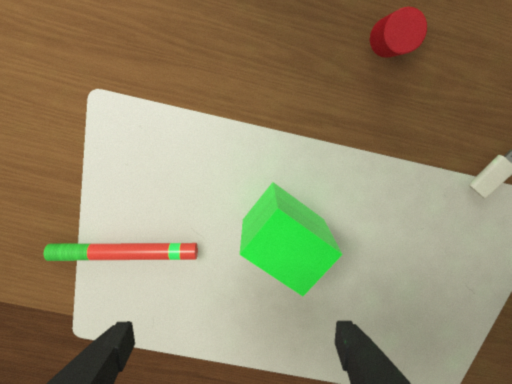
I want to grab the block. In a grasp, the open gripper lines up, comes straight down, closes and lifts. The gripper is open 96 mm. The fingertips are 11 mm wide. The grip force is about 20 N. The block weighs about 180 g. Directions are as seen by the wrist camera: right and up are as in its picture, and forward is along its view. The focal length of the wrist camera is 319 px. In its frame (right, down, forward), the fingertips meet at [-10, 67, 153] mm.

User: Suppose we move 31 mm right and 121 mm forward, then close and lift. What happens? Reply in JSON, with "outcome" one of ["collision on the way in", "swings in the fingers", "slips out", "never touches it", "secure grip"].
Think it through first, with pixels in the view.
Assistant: Open fingertips: [224, 270] and [336, 270]
Their height above the table: 41 mm
Way in: clear.
The fingers overlap it by 27 mm from their tips.
They meet a corner or a slope.
That's too steep for friction to hold.
Answer: {"outcome": "slips out"}

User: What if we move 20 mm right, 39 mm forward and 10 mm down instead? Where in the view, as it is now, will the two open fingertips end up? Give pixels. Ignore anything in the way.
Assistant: [193, 321] and [352, 320]
